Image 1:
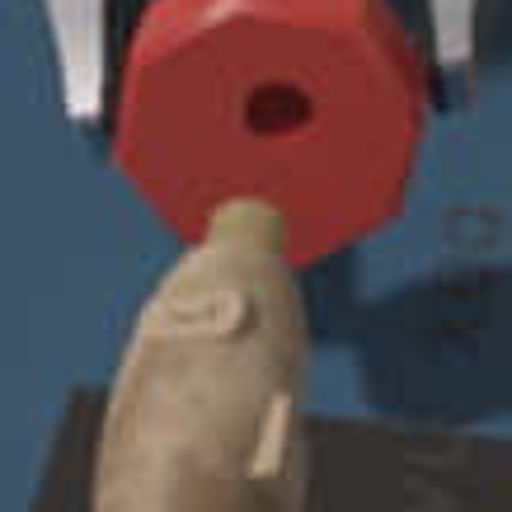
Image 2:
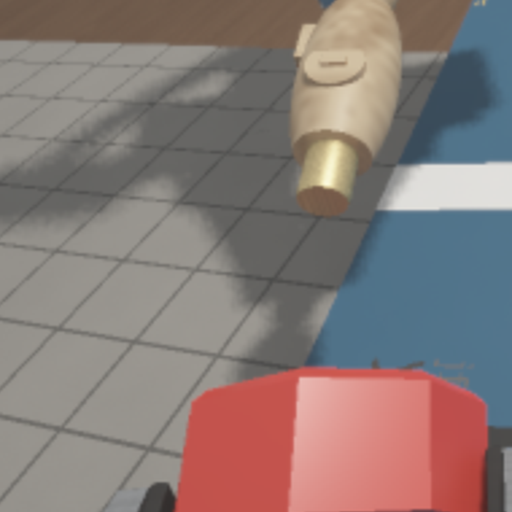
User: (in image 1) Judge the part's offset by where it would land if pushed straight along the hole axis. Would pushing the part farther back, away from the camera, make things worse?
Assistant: No
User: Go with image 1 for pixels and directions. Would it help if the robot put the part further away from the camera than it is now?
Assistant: Yes
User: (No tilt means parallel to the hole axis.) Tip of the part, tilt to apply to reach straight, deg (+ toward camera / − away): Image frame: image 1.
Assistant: -11°
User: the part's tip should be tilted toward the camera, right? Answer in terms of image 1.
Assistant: no
